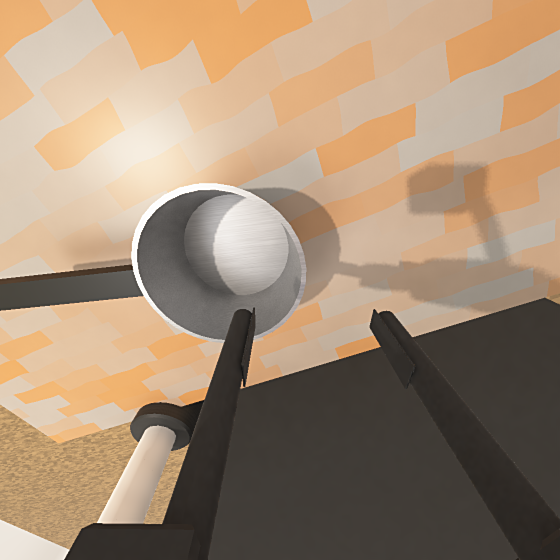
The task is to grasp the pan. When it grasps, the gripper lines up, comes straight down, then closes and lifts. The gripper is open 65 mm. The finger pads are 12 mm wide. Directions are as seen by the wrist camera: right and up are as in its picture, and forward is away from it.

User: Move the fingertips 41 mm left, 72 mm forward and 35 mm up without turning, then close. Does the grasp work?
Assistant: No.

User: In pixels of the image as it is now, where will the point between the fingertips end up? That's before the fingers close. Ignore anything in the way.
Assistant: (254, 264)

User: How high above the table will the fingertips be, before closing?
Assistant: 27 mm

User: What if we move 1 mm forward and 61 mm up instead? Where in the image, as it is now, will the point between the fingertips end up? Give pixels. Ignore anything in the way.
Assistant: (313, 208)

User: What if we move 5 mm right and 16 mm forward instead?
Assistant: (317, 312)

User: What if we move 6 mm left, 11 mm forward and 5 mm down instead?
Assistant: (301, 322)

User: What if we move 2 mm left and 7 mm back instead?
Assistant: (312, 319)

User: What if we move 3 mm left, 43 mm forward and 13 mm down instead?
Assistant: (301, 324)

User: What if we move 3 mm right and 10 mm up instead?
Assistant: (319, 300)

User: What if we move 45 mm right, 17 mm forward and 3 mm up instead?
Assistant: (379, 308)

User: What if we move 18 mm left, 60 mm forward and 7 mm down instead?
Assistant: (281, 312)
